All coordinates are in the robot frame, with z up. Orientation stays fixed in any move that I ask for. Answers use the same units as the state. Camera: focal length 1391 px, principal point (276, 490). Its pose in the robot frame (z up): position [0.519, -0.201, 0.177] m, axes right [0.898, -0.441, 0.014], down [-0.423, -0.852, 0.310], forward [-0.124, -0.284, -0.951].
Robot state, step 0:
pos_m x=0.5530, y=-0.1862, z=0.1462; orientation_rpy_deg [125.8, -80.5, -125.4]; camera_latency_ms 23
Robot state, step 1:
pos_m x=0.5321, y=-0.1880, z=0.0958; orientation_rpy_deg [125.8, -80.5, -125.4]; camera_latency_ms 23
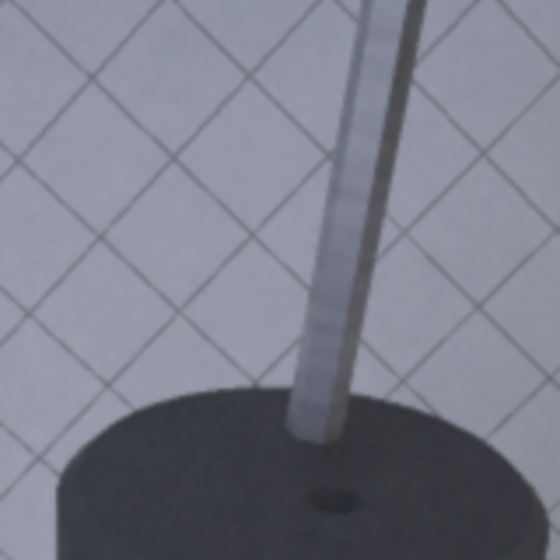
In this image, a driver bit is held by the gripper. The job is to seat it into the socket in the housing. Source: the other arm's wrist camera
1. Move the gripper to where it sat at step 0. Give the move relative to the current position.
x=0.0209, y=0.0018, z=0.0504
